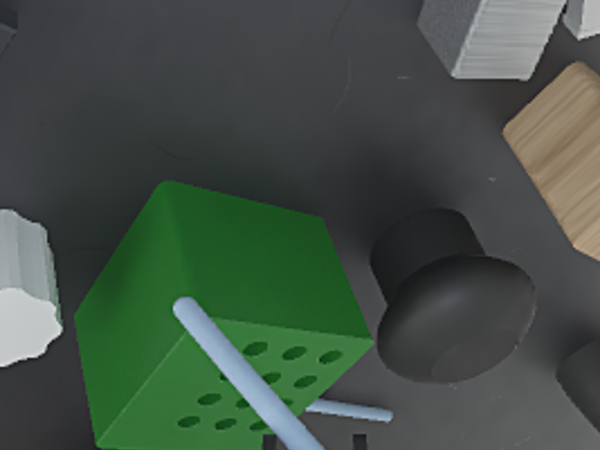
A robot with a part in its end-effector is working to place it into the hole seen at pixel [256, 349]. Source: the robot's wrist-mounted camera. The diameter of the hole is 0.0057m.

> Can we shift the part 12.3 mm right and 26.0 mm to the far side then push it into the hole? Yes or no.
No. Tilt the part's tail end 21° left, pivoting on its tip. Then make that move, and push it straight in.
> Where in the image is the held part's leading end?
(179, 300)
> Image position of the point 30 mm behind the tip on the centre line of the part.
(274, 412)
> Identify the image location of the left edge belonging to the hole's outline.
(243, 353)
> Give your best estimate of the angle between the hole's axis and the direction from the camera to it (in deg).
59°
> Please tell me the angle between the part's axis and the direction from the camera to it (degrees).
58°
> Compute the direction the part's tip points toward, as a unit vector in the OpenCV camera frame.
[-0.63, -0.59, 0.50]
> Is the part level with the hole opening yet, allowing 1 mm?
yes
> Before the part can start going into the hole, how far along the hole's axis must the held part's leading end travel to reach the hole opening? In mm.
0.3 mm
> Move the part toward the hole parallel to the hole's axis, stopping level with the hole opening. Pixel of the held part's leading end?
(178, 299)
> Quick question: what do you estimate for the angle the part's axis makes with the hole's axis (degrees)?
21°
